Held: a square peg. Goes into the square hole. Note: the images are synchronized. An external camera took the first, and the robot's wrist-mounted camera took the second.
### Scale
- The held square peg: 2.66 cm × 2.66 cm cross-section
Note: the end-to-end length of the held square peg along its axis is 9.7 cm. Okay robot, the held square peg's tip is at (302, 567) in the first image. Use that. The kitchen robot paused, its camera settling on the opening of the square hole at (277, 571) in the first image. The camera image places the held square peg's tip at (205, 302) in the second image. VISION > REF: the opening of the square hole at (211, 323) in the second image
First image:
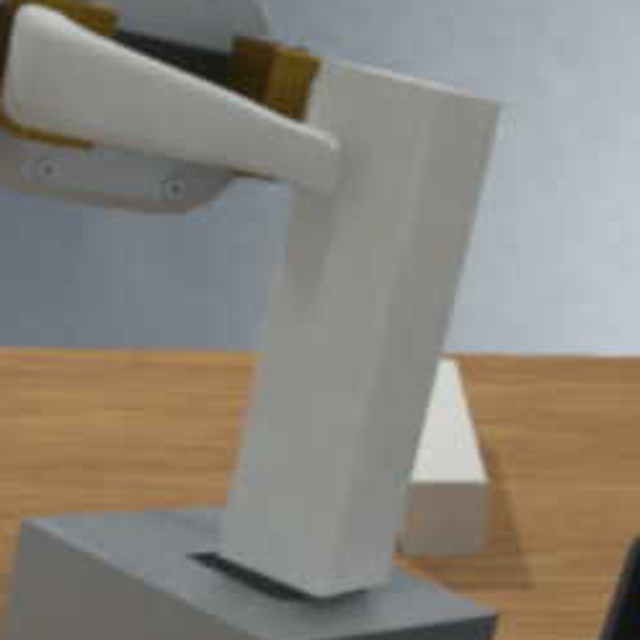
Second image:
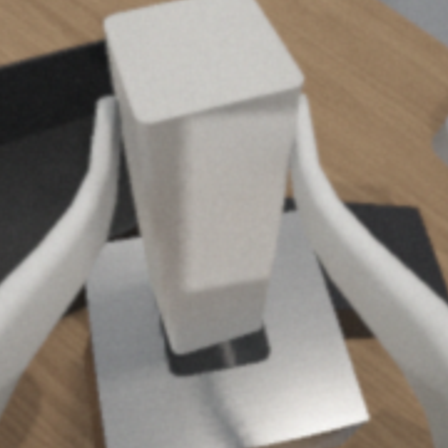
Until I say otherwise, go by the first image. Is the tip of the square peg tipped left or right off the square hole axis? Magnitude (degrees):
0.0 deg
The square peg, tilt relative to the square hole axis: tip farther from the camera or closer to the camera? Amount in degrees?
0.0 deg
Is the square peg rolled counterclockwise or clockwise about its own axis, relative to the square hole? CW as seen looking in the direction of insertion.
counterclockwise
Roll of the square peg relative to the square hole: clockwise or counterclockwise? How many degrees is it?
counterclockwise, 7.3 deg
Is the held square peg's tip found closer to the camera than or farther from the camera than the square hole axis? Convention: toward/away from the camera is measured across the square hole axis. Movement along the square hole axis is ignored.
closer
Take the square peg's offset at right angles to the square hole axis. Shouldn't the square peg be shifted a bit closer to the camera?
No
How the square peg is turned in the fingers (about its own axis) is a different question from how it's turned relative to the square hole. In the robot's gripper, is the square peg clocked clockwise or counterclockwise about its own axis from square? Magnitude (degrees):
counterclockwise, 17.2 deg
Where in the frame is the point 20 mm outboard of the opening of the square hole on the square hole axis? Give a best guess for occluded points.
(298, 478)
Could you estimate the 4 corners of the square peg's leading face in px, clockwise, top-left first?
(212, 553), (287, 540), (390, 582), (319, 598)
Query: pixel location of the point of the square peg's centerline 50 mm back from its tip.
(357, 326)
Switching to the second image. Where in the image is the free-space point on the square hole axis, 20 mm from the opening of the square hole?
(211, 294)
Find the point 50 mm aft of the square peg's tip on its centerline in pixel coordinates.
(202, 208)
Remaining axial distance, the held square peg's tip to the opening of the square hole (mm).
2.8 mm
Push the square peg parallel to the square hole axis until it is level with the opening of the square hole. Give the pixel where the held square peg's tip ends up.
(205, 306)
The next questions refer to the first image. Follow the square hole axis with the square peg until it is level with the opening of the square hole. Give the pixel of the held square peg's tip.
(299, 580)
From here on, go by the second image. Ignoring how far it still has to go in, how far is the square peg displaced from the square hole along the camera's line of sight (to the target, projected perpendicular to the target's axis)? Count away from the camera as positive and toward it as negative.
+5.5 mm
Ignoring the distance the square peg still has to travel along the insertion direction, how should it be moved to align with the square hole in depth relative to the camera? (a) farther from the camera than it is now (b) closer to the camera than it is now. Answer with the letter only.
b
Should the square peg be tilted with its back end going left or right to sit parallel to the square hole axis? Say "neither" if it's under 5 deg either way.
neither
